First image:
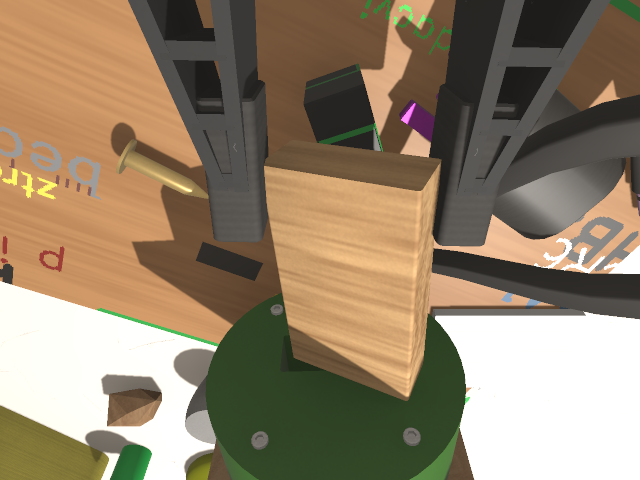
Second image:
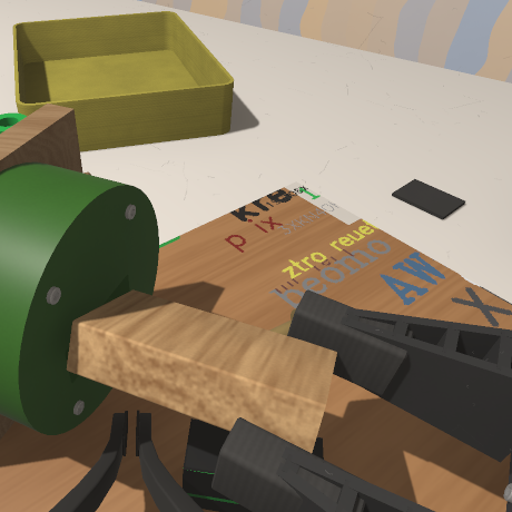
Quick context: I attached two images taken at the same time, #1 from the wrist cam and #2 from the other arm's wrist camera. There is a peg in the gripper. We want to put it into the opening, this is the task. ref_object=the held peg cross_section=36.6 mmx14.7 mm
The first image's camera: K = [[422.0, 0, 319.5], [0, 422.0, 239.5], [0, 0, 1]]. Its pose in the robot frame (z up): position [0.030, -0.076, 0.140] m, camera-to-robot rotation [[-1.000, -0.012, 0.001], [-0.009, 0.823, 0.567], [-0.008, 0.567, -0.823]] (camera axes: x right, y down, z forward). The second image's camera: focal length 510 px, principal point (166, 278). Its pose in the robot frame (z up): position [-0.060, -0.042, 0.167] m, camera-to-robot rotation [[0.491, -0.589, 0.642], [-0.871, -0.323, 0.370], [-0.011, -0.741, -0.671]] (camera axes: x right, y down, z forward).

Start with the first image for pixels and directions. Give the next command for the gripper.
Roll the peg 28° counterclockwise, as seen from its tail end. Move the peg 5.5 mm left and 7.4 mm to the far side. Then push it straight in.
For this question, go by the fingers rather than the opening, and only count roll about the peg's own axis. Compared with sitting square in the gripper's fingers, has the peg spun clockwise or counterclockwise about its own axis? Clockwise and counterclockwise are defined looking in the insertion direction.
clockwise
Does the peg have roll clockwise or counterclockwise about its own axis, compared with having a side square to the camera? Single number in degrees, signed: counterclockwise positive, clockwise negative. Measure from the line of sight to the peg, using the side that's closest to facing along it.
-26
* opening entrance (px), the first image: (338, 351)
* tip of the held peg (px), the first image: (356, 359)
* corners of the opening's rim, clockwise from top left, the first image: (283, 335), (393, 331), (399, 368), (279, 371)
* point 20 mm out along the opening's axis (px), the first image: (336, 305)
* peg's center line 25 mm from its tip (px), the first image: (353, 298)
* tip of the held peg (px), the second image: (103, 326)
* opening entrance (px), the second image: (101, 326)
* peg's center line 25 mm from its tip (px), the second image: (181, 352)
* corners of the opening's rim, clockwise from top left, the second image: (128, 273), (130, 305), (71, 384), (64, 352)
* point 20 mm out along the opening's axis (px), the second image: (158, 347)
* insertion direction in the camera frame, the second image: [-0.90, -0.28, 0.33]
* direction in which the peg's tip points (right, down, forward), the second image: [-0.91, -0.26, 0.32]
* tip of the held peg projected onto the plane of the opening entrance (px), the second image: (89, 321)
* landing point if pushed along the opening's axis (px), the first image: (356, 369)
